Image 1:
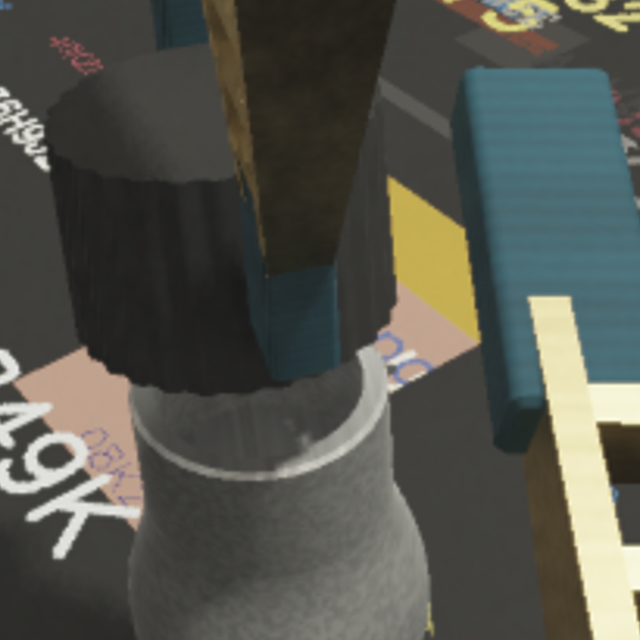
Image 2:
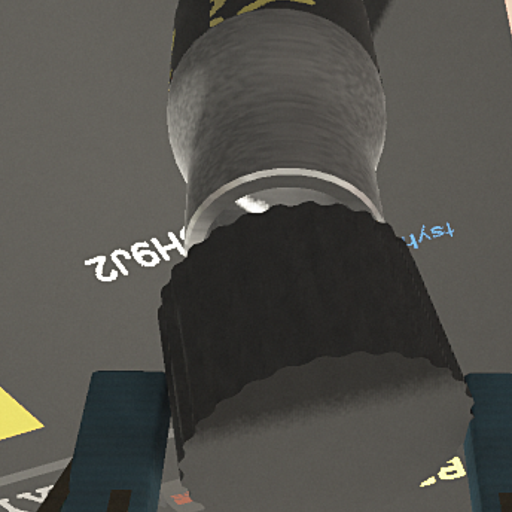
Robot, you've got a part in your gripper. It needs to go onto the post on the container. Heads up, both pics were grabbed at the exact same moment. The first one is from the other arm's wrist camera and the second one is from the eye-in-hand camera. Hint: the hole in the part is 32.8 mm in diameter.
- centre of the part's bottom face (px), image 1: [234, 302]
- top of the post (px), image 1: [256, 380]
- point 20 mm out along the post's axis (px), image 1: [243, 249]
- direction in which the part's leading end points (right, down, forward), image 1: [0.13, 0.92, 0.38]
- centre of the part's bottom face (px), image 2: [289, 305]
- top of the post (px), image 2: [286, 254]
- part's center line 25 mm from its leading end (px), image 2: [329, 448]
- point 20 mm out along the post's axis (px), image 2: [293, 352]
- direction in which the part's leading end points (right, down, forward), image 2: [-0.21, -0.76, 0.61]
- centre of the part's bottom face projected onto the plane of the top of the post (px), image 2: [285, 246]
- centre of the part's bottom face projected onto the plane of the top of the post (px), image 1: [243, 383]

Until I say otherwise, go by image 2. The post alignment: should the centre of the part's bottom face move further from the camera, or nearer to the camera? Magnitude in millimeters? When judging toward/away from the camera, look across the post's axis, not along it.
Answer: further, 2 mm

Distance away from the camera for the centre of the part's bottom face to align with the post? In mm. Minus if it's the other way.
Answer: +2

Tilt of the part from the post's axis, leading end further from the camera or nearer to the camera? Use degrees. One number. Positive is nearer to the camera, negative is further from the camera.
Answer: +1
